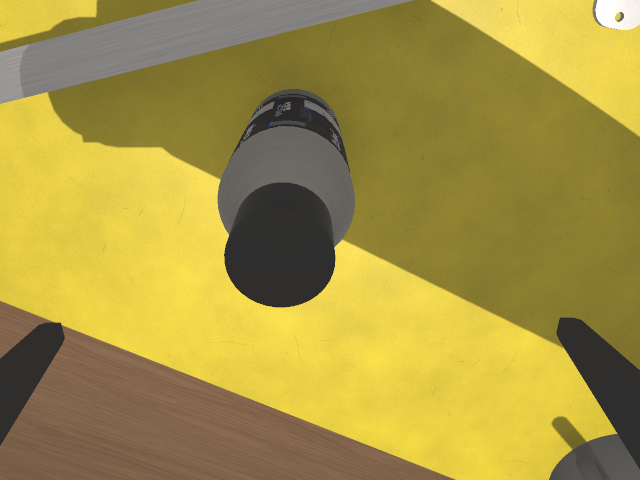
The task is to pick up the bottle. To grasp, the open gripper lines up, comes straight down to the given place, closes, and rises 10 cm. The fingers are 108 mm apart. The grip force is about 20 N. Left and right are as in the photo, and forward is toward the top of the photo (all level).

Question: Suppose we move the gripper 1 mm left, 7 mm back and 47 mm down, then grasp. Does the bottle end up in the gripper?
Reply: No.

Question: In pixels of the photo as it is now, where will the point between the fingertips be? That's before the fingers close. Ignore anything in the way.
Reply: (308, 259)

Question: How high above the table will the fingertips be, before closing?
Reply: 107 mm

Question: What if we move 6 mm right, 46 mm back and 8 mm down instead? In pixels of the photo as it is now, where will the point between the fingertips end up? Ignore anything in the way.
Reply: (335, 451)

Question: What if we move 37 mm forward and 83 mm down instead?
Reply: (310, 93)
